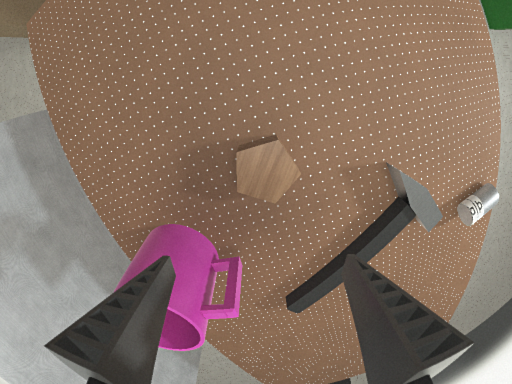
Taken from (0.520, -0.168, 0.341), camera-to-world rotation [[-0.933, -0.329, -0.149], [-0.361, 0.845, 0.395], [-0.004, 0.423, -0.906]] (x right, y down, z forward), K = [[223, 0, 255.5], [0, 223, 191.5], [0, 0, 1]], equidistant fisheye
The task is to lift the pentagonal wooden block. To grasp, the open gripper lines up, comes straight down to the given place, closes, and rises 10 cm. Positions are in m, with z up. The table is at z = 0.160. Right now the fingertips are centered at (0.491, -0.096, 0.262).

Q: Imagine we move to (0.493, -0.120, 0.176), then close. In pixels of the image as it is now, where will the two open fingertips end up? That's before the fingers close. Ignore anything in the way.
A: (211, 167) and (320, 166)

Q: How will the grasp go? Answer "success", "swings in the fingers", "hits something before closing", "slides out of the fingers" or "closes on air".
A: success
